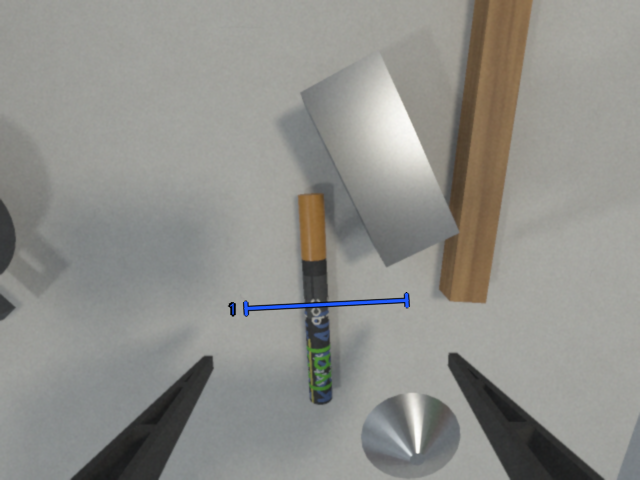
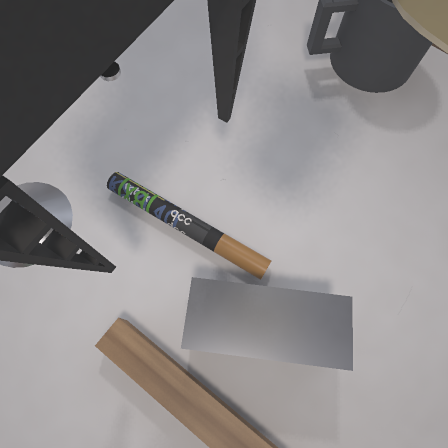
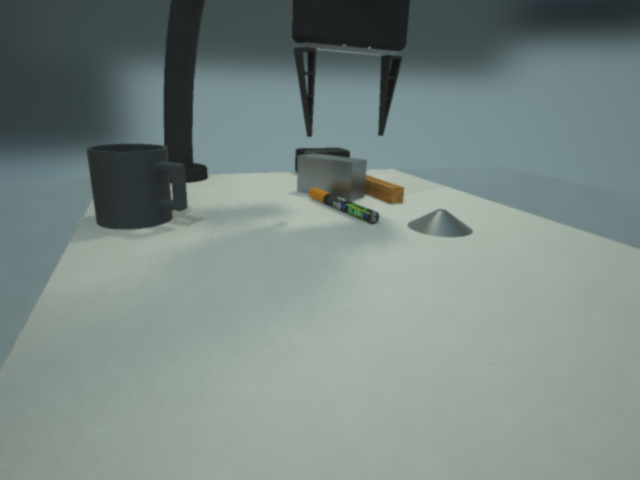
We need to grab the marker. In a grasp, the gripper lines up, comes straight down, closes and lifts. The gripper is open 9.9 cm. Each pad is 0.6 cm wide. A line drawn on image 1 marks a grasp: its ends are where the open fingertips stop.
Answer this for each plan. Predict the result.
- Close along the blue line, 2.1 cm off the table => The fingers miss it, and close on air.
